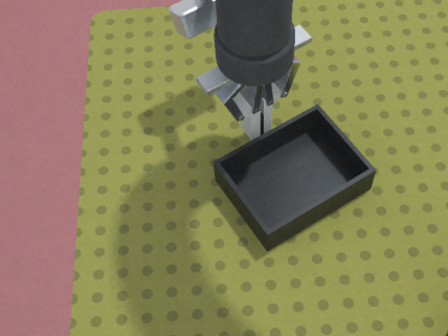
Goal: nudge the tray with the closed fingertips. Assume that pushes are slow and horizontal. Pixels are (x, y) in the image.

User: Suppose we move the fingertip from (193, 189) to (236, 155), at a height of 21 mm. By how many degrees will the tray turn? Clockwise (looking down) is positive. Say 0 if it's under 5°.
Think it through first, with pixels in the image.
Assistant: In the image, it goes mostly right.
The center of mass is at (293, 178). Projected to the push's height, it's at (293, 172).
The push's line passes above the center of mass.
Pushing right, above the center of mass, turns it clockwise.
Answer: 18
